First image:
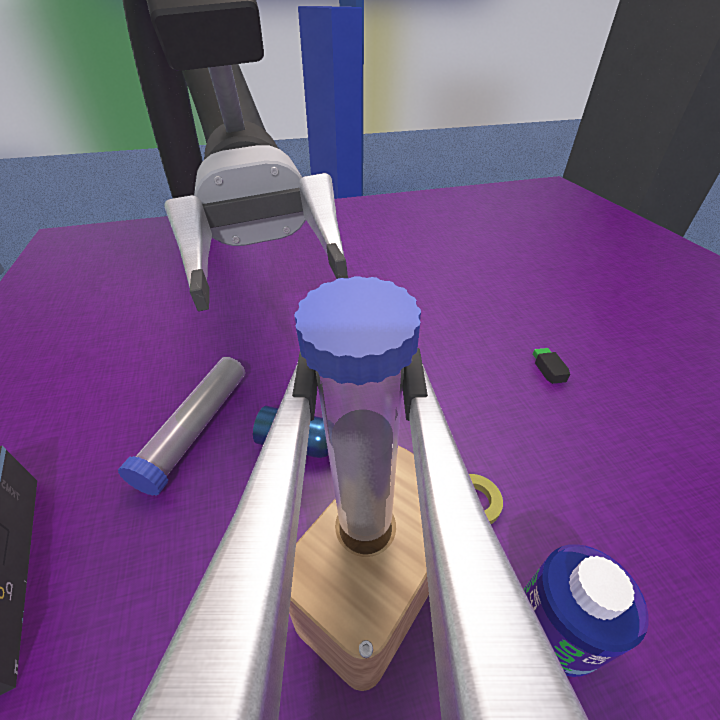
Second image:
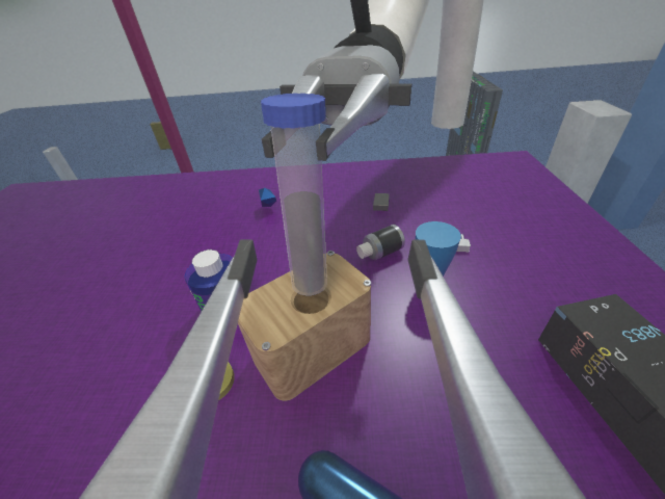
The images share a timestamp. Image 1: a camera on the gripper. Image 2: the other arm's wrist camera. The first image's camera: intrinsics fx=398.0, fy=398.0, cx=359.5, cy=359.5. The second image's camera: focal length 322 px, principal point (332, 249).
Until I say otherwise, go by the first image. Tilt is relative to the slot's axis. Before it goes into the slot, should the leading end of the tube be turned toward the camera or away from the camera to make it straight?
toward
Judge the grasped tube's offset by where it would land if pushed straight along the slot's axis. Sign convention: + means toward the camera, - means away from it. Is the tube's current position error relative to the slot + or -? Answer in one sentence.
The error is +.
